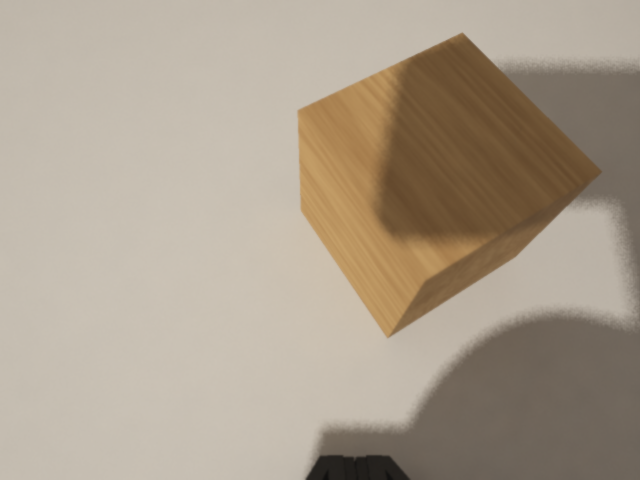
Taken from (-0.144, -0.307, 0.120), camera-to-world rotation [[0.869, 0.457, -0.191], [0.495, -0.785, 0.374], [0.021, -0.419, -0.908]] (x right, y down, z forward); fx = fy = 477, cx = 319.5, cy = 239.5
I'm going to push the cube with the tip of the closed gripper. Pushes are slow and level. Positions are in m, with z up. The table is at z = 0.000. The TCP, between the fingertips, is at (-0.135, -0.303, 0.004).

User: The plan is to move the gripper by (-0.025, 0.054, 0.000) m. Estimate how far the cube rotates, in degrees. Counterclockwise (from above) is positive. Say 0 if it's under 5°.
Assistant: -12

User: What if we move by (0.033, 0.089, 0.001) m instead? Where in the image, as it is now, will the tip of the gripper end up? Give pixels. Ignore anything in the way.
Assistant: (612, 216)
